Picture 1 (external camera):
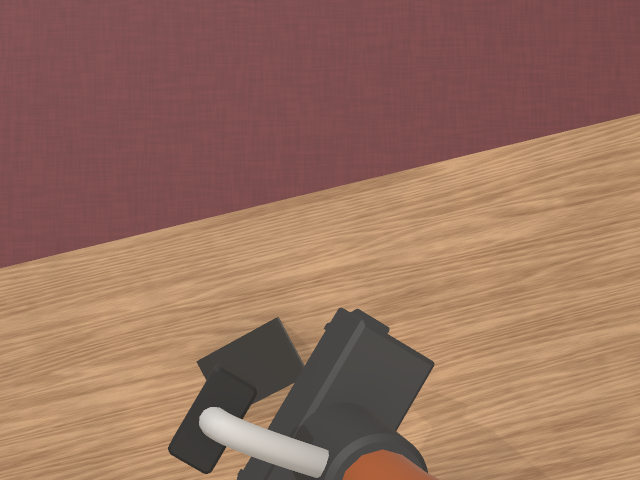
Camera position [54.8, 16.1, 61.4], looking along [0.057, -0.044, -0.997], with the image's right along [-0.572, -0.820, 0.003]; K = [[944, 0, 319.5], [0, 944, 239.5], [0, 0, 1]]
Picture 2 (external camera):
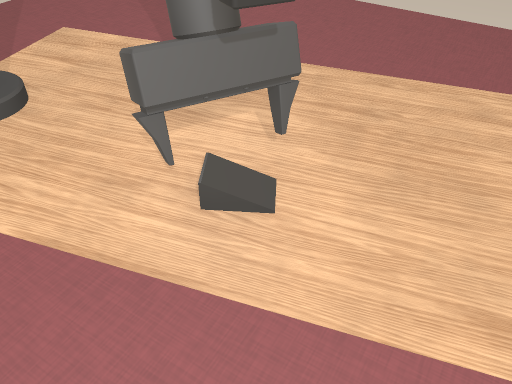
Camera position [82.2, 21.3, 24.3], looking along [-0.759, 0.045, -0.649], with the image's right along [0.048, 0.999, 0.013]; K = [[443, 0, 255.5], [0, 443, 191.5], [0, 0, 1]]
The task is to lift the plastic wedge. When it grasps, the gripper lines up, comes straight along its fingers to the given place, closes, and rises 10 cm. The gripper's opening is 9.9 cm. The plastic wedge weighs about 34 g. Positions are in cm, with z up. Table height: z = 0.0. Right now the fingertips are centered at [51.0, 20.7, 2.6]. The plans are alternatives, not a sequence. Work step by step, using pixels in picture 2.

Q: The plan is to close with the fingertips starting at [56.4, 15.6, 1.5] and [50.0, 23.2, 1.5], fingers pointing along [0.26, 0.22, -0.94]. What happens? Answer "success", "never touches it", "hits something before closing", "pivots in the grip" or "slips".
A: Open fingertips: [162, 201] and [256, 152]
Their height above the table: 1.5 cm
Way in: clear.
The fingers overlap it by 1.6 cm from their tips.
They meet a corner or a slope.
That's too steep for friction to hold.
Answer: slips

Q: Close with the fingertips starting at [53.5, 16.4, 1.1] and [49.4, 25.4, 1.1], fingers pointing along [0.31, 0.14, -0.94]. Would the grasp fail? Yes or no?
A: Open fingertips: [176, 181] and [280, 150]
Their height above the table: 1.1 cm
Way in: clear.
The fingers overlap it by 1.7 cm from their tips.
They meet a corner or a slope.
That's too steep for friction to hold.
Answer: Yes

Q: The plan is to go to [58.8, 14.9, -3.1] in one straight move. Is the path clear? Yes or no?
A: Path of the gripper's tip: [228, 147] to [157, 264]
Height above the table: 2.6 cm to -3.1 cm
After 4.0 cm, a finger hits the plastic wedge at [260, 172].
Answer: No
